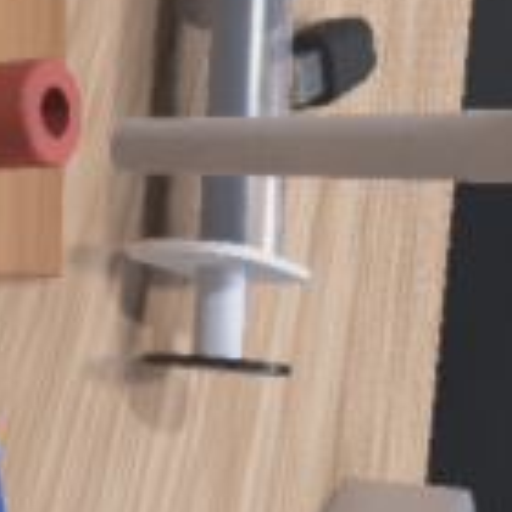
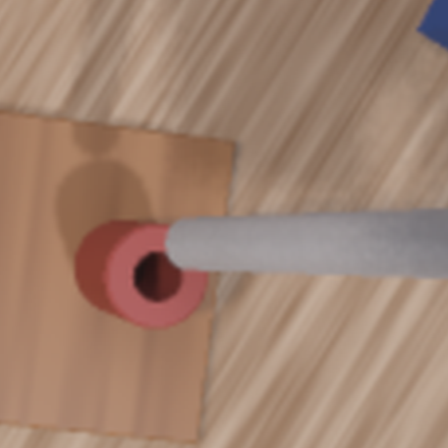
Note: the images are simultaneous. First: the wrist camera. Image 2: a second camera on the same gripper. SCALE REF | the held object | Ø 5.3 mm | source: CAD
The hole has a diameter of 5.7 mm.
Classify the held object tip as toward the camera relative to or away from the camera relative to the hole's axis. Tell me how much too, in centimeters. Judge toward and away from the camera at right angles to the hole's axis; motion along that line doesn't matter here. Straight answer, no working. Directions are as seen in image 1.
toward, 0.06 cm
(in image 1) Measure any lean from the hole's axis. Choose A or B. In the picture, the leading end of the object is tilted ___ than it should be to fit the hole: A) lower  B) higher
B
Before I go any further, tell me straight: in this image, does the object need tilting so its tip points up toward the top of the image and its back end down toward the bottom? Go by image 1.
No
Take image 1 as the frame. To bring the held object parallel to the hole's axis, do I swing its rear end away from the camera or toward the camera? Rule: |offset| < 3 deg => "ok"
away
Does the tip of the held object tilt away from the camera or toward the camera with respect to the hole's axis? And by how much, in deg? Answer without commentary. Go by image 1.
away, 16 deg
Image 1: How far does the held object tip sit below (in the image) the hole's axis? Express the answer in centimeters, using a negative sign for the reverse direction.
0.40
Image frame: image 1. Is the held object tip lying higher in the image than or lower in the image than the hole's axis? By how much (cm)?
lower, 0.40 cm
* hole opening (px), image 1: [55, 111]
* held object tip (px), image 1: [126, 146]
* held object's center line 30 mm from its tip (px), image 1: [396, 146]
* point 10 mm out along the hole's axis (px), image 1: [139, 105]
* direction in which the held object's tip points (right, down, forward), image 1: [-0.65, 0.00, 0.76]
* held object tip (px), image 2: [186, 243]
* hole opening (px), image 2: [157, 276]
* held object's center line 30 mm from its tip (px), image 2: [407, 243]
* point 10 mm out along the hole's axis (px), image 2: [187, 284]
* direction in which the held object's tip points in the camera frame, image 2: [-0.37, 0.00, 0.93]
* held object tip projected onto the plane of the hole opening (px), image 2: [161, 240]
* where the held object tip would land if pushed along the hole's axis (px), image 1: [55, 150]
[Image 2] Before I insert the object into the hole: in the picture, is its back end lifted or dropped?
Lifted
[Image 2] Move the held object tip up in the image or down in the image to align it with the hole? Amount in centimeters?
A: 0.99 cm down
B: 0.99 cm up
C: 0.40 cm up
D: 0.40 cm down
D
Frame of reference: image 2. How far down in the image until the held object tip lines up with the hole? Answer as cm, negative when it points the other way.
0.40
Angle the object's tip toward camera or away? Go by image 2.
away
